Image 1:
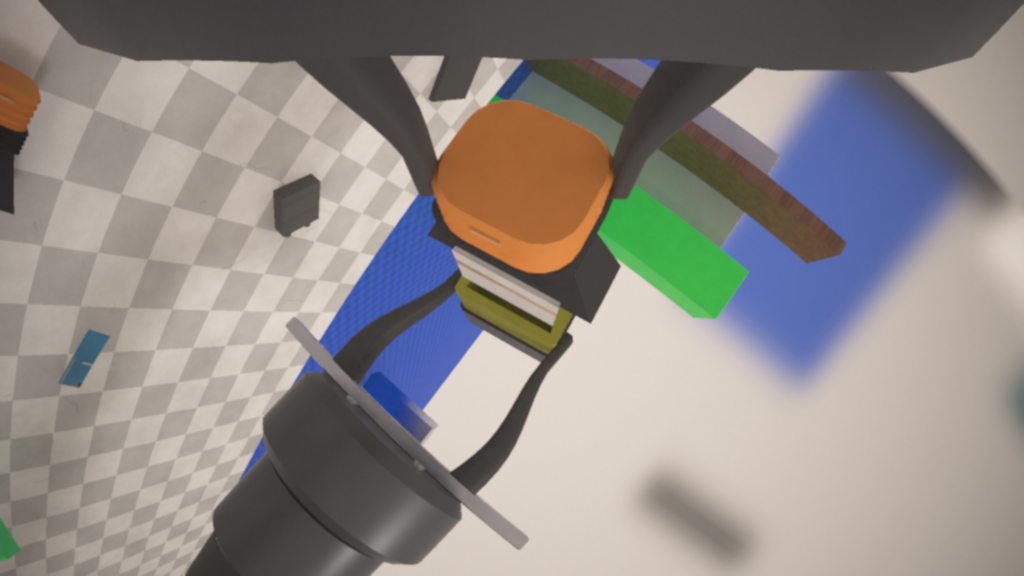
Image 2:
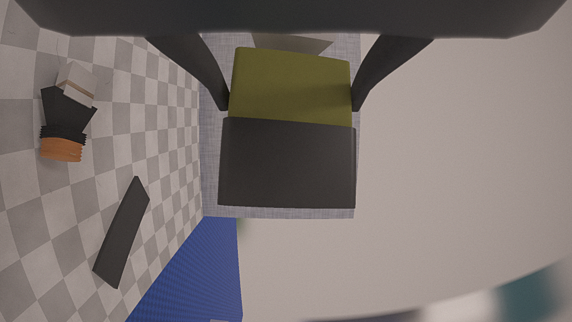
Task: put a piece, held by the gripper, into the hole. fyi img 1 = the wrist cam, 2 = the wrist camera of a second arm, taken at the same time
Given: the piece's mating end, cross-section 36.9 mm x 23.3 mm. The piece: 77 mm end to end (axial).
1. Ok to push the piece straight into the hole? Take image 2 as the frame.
Yes. It's lined up and straight, so slide it straight in.
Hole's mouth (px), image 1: (523, 283)
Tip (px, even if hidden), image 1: (523, 274)
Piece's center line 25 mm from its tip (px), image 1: (523, 251)
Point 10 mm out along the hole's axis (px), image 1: (523, 276)
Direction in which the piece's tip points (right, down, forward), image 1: [0.02, 0.26, 0.96]
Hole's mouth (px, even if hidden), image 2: (287, 70)
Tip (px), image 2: (288, 48)
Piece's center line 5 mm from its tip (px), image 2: (288, 39)
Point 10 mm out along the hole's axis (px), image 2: (288, 50)
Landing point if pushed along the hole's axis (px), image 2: (287, 70)
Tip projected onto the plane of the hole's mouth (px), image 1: (522, 283)
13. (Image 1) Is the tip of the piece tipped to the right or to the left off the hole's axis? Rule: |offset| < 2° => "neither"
neither
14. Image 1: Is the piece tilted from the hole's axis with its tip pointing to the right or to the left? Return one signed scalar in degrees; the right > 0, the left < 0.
0
